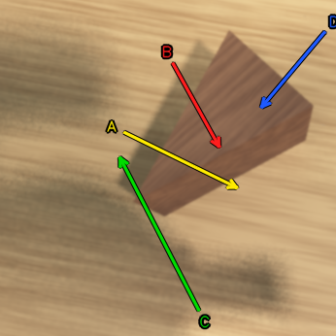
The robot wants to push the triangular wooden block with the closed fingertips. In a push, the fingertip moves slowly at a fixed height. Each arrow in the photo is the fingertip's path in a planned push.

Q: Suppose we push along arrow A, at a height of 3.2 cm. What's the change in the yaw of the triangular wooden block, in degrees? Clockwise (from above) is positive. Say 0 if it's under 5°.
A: -55
